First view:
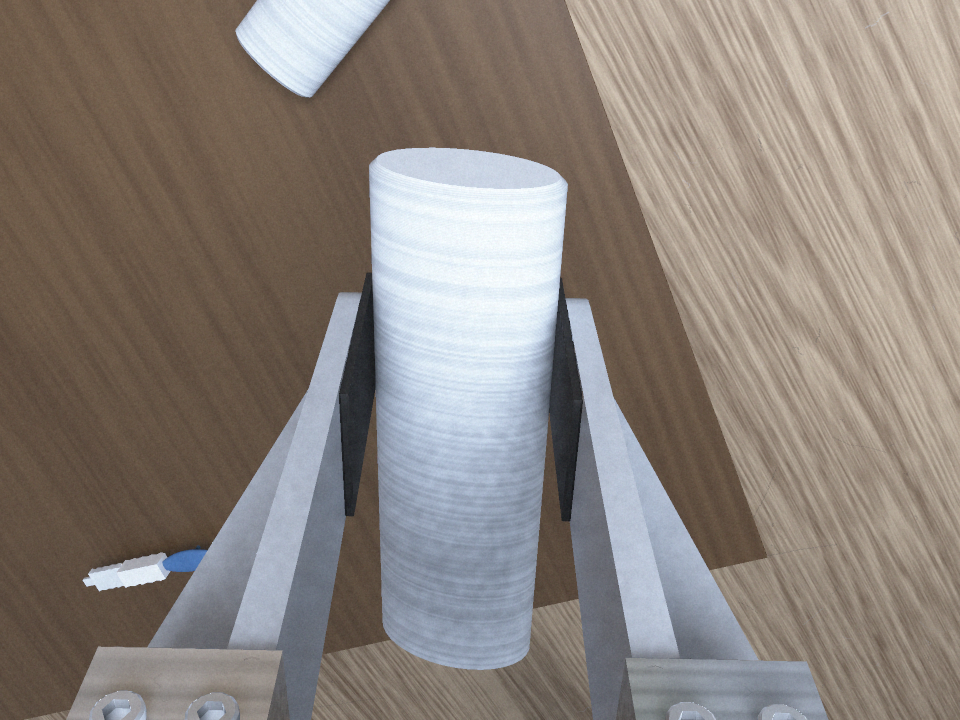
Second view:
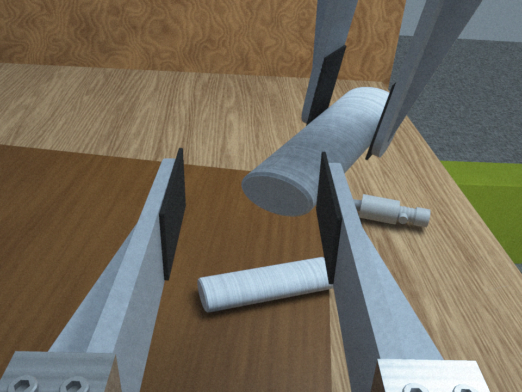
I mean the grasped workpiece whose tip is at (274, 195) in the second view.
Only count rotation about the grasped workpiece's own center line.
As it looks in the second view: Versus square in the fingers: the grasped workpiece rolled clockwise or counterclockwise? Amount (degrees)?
16° counterclockwise
